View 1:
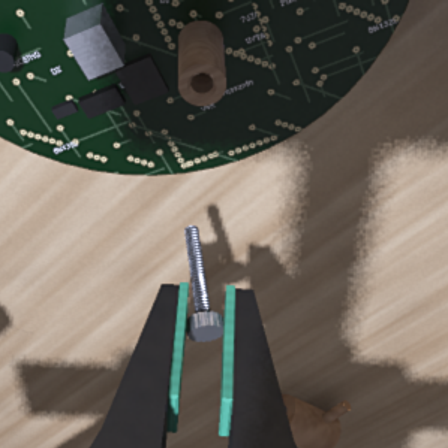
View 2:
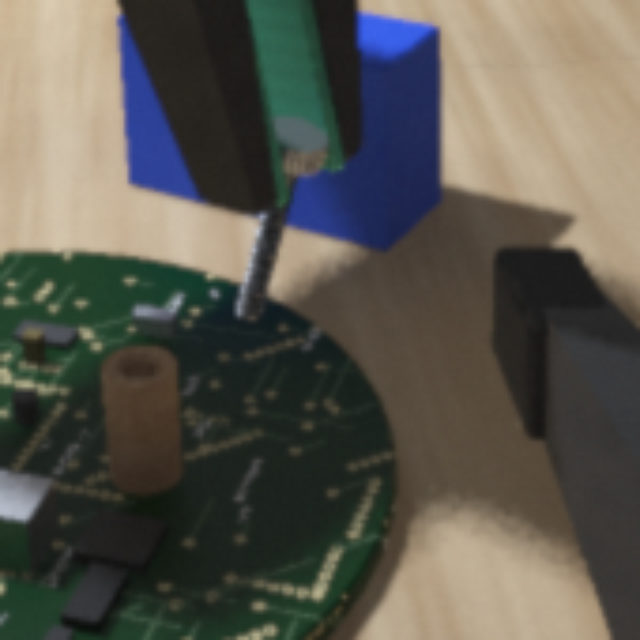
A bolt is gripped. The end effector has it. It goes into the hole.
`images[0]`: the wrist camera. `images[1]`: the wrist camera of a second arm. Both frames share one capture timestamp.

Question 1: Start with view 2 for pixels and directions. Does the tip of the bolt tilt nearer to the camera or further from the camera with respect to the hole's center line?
Further

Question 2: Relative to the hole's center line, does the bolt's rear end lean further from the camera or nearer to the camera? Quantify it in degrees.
Nearer, 6°

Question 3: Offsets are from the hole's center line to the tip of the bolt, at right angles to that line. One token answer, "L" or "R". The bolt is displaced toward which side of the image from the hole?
R

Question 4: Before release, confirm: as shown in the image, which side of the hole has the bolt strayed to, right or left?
Right

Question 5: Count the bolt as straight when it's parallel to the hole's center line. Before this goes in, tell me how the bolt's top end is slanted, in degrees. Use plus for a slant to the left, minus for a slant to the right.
-14°

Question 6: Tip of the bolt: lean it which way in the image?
Right

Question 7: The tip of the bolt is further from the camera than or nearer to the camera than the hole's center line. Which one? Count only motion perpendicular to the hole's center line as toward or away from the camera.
Nearer

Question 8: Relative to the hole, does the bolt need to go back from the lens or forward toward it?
Back from the lens, 17.1 mm.
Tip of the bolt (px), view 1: (191, 228)
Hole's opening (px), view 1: (202, 85)
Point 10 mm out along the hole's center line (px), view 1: (203, 116)
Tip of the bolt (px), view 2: (249, 311)
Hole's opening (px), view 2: (138, 365)
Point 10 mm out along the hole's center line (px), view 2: (134, 294)
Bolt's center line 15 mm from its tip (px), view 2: (278, 200)
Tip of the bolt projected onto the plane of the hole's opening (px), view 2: (255, 440)
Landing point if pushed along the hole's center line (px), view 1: (190, 174)

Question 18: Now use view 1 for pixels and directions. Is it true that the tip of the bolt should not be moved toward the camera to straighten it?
Yes

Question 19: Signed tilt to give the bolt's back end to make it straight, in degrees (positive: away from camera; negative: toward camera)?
-14°
